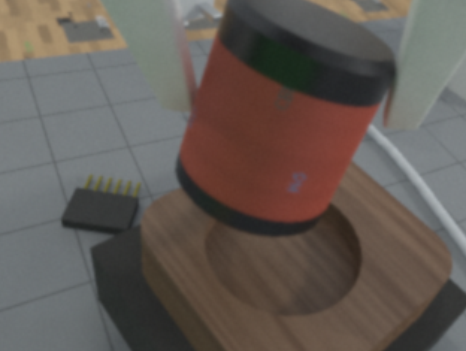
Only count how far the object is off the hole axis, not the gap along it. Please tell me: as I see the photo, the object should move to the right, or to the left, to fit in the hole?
To the right

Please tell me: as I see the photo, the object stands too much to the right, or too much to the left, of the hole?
Too much to the left

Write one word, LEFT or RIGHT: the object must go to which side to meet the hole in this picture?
RIGHT

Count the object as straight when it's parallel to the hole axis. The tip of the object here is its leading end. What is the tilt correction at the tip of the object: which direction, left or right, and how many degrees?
Right, 8.6°

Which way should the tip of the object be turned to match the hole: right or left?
Right

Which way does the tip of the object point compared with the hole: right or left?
Left

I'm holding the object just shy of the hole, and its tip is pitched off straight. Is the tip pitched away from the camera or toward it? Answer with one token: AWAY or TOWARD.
TOWARD
